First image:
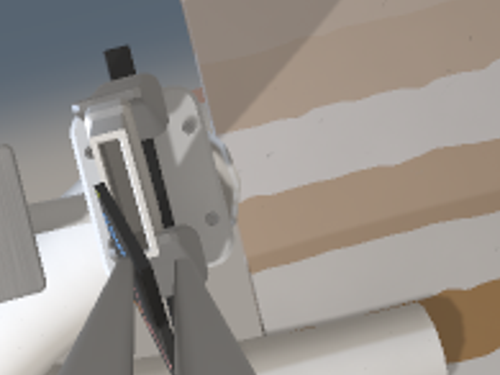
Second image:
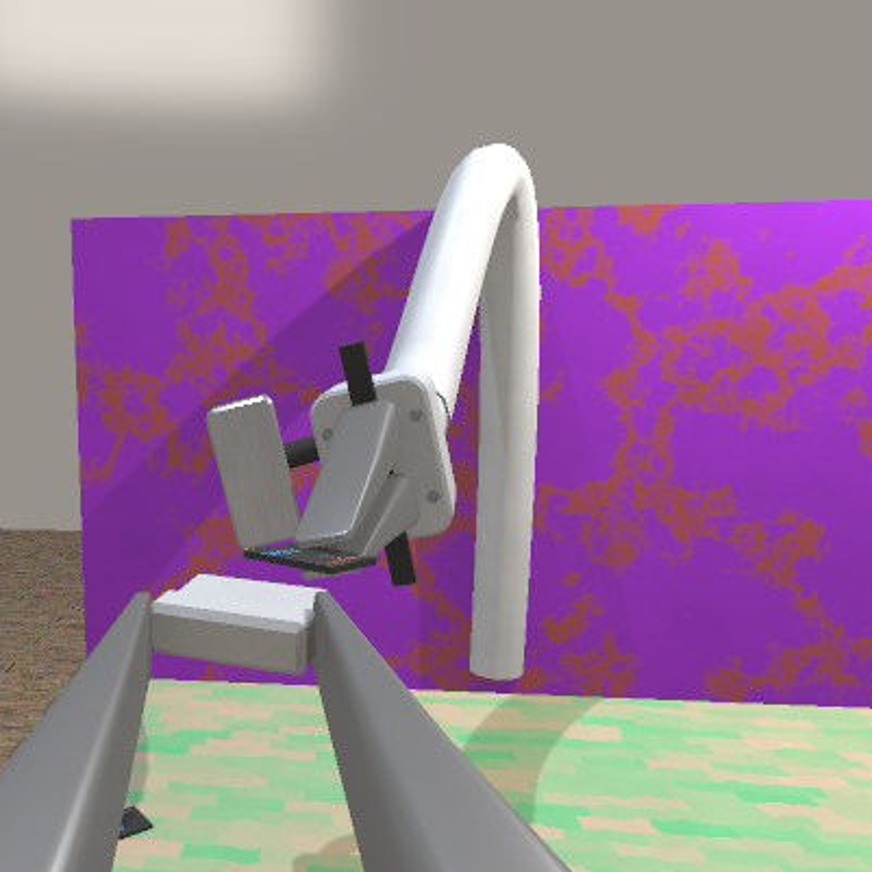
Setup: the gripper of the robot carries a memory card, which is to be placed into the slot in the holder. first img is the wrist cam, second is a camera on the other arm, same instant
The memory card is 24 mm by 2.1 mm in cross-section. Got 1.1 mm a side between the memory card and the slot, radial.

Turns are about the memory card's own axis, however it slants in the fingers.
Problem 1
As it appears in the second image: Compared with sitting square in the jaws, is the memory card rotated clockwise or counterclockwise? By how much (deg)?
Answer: clockwise, 15°
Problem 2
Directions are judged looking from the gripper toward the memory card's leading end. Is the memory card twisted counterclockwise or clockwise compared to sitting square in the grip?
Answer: counterclockwise
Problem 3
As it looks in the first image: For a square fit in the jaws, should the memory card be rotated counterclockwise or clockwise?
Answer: clockwise
